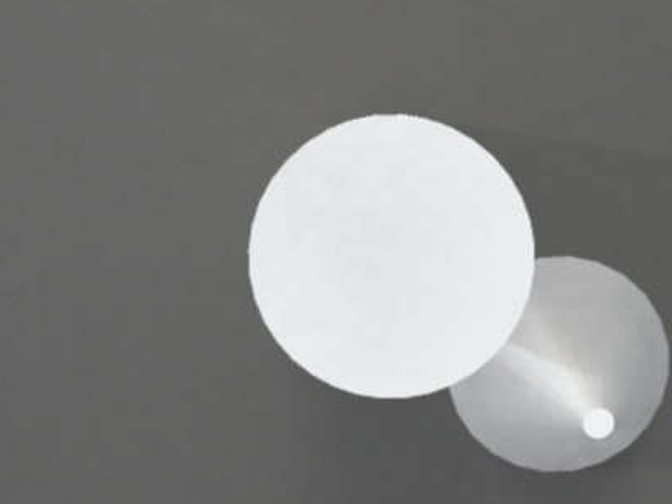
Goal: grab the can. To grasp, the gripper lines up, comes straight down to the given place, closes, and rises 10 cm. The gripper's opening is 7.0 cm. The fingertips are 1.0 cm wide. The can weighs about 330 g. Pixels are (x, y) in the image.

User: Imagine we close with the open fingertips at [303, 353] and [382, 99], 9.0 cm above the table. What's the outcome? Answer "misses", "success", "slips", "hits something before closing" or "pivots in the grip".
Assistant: success
